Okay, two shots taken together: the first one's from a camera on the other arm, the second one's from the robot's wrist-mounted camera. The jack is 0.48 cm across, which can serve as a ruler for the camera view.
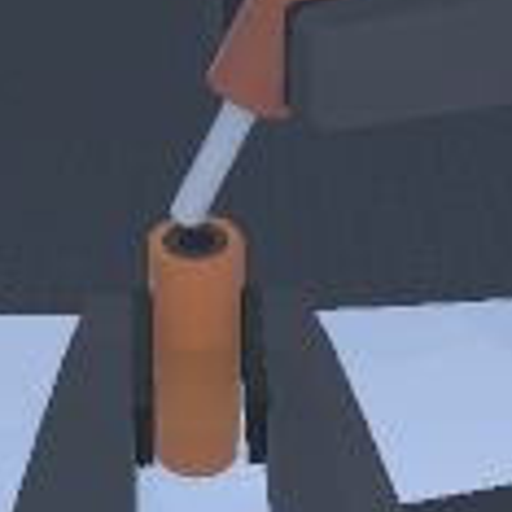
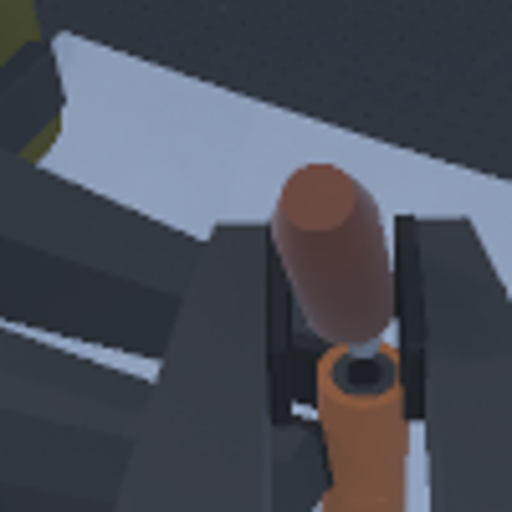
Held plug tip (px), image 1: (182, 220)
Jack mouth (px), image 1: (195, 240)
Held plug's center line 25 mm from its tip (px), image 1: (274, 42)
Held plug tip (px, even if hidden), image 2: (364, 344)
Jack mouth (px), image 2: (364, 373)
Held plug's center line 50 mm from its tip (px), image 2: (318, 199)
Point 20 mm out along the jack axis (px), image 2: (364, 260)
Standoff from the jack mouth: 3.5 mm
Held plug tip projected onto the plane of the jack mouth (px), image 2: (363, 363)
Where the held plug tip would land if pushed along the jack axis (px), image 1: (183, 244)
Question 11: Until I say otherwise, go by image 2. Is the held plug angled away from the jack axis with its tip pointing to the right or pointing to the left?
Right
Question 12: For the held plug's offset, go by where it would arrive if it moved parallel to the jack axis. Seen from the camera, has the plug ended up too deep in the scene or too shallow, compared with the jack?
Too deep
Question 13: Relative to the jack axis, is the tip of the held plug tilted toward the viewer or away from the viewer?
Away
